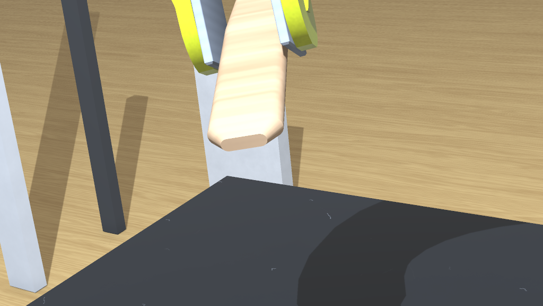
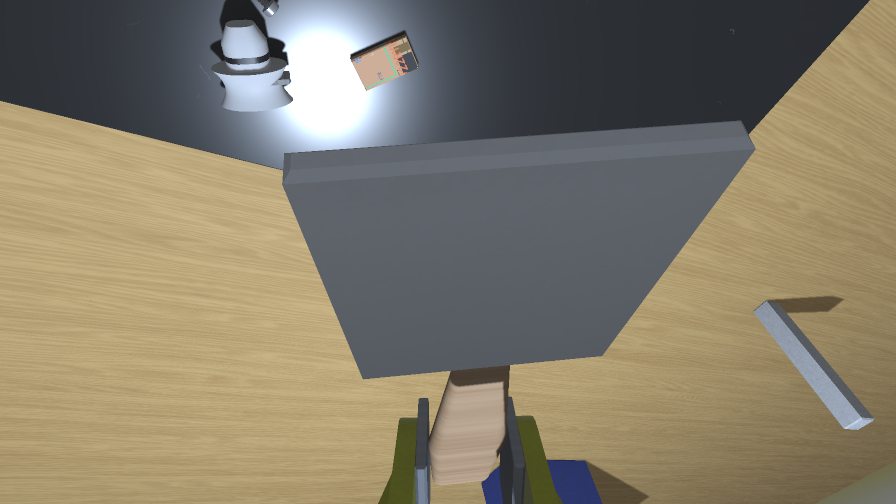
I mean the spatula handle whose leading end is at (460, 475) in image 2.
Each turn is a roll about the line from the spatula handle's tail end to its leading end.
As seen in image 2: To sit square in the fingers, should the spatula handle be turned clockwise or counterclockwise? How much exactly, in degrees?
Clockwise, 5°

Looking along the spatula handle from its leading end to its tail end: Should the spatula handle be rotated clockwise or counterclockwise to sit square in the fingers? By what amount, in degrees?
Counterclockwise, 5°
